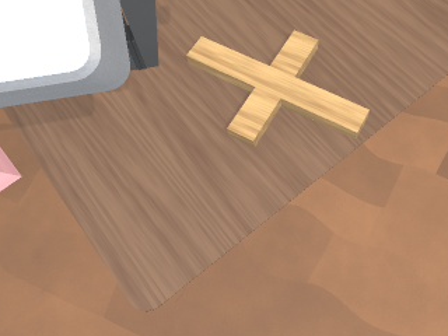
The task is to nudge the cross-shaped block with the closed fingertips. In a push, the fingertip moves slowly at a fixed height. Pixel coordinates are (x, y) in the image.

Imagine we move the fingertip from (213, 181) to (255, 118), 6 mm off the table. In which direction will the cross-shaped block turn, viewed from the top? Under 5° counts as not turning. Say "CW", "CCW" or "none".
none
